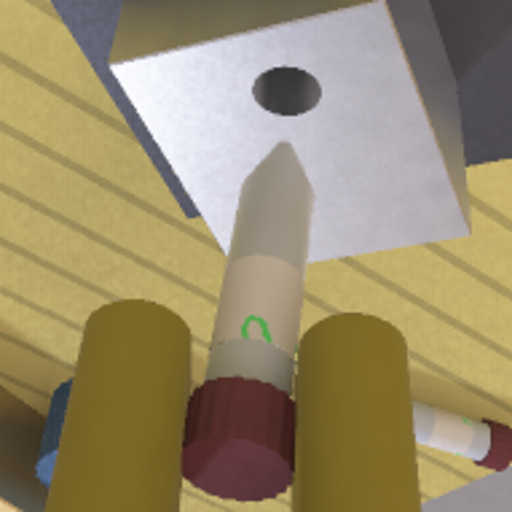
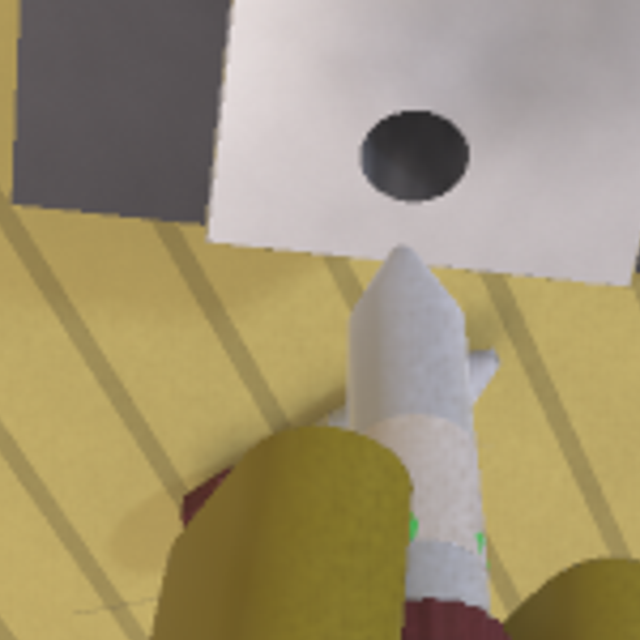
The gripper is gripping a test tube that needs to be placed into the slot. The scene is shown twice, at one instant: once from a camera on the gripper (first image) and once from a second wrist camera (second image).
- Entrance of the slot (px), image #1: [286, 91]
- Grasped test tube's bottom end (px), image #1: [284, 147]
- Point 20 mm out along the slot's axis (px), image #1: [280, 196]
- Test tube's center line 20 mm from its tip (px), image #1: [267, 260]
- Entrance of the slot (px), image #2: [414, 156]
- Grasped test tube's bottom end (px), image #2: [402, 256]
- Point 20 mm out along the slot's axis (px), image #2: [418, 287]
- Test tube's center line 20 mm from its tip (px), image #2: [411, 425]
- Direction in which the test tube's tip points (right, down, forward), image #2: [-0.07, -0.57, 0.82]
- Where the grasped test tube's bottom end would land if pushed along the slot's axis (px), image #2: [401, 173]
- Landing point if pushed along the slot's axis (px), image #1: [288, 81]
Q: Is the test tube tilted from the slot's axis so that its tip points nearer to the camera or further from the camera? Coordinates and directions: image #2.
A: Nearer
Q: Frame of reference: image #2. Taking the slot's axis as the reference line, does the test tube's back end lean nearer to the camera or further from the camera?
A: Further
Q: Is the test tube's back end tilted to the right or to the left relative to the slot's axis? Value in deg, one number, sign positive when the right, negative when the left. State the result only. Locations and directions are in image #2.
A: 1
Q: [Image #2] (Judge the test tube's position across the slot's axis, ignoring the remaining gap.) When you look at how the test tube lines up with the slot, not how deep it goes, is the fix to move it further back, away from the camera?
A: No
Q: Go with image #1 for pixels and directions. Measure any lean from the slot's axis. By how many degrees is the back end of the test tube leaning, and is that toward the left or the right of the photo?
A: 4°, toward the left.
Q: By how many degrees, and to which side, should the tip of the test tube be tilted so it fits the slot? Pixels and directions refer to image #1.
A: 4° to the left
